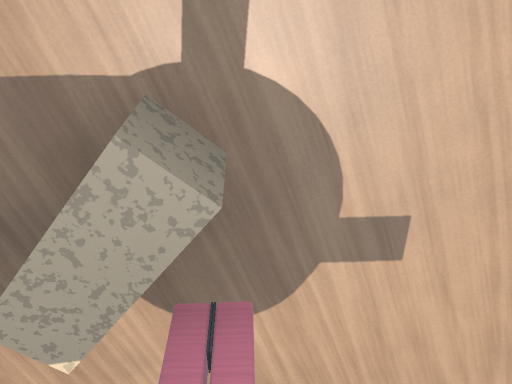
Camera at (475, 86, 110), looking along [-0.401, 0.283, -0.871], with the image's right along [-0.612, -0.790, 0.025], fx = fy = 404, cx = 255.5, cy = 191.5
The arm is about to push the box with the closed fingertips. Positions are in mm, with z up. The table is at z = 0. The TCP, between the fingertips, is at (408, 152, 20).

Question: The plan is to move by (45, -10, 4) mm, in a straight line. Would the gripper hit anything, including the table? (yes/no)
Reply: yes
